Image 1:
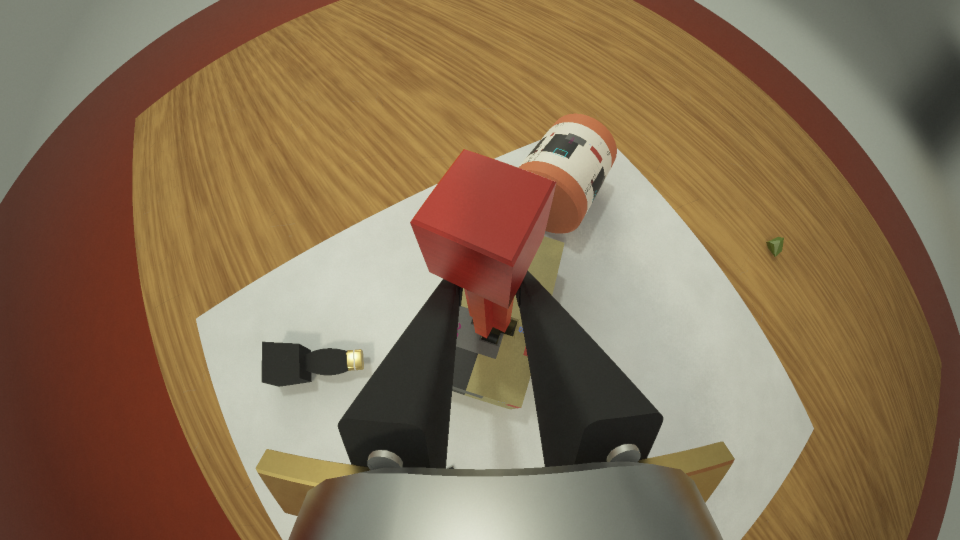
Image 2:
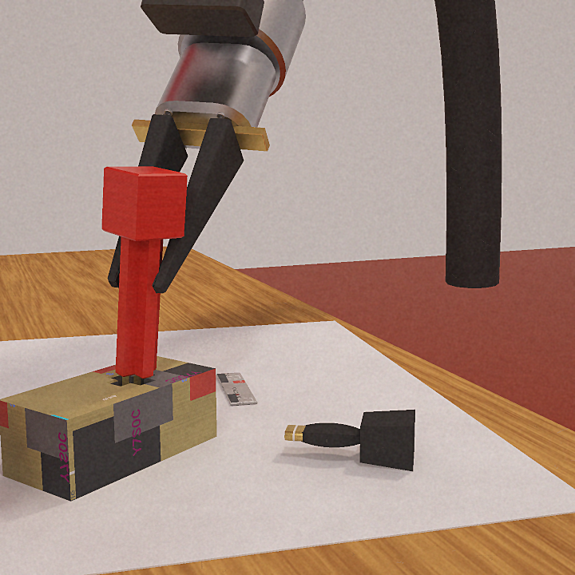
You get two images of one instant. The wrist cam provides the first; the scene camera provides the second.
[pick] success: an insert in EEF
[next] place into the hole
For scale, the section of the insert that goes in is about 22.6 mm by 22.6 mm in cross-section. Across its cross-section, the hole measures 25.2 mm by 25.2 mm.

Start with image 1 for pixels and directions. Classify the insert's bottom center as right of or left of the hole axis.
Left
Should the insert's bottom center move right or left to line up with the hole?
Right
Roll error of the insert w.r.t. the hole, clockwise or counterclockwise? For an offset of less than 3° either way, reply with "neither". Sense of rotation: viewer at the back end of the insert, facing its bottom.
Clockwise
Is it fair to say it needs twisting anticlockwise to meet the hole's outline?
Yes
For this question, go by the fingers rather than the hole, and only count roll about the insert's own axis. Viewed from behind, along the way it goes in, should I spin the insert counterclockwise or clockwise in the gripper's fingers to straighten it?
counterclockwise
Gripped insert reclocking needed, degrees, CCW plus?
+27°
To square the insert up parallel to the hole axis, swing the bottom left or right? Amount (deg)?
6° left
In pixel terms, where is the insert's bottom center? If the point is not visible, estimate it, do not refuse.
[490, 319]
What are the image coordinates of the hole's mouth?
[495, 322]
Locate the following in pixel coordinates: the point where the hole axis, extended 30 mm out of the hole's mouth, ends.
[501, 306]
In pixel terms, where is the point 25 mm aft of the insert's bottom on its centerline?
[489, 304]
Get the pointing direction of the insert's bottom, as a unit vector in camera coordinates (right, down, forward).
[0.04, 0.43, 0.90]
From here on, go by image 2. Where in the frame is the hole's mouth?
[130, 378]
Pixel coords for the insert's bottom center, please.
[135, 372]
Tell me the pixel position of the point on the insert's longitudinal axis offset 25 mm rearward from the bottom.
[138, 330]
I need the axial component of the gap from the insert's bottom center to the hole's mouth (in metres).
0.0040
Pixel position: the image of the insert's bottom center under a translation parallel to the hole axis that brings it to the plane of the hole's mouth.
[136, 379]
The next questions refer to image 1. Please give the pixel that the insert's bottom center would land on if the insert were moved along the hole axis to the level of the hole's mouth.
[489, 321]
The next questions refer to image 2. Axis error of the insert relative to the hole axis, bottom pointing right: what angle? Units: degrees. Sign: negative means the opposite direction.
-5
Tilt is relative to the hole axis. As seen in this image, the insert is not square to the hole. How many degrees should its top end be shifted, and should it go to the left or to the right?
5 degrees, to the left
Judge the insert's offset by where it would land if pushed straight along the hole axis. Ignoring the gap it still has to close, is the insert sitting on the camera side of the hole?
Yes
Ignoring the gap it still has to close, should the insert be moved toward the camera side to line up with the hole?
No
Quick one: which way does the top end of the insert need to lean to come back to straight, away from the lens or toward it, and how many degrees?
Away from the lens, 4°
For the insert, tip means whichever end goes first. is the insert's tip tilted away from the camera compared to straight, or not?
yes
